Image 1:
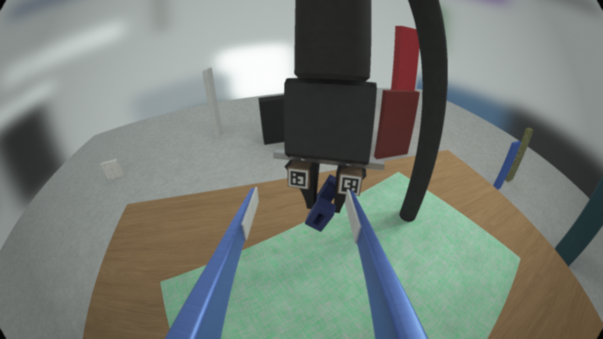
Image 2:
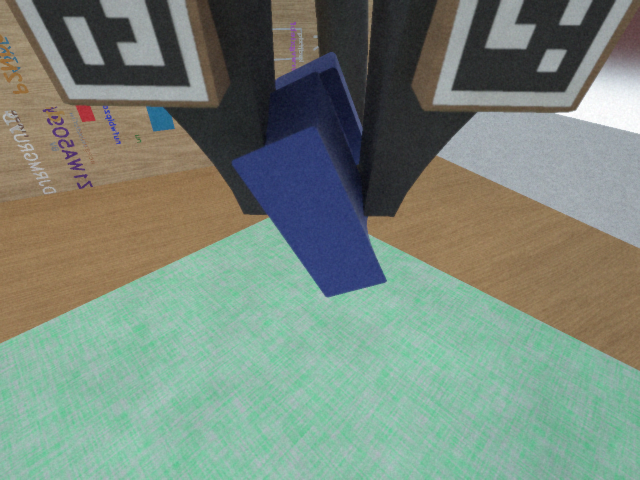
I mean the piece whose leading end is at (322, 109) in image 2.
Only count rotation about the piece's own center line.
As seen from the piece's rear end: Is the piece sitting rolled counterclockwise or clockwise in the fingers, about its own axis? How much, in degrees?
counterclockwise, 25 deg
